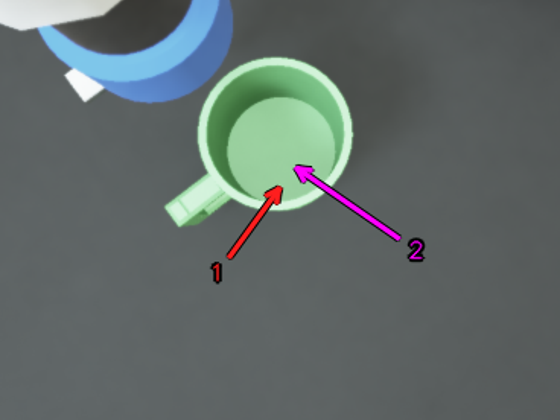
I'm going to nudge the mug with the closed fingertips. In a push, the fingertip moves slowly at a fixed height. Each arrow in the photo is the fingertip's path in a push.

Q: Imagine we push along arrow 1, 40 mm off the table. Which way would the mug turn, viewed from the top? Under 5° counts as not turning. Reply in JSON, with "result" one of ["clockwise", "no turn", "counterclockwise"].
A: {"result": "counterclockwise"}

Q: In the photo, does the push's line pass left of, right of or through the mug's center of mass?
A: Right of it

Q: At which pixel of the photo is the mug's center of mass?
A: [270, 151]

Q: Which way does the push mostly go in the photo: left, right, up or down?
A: up
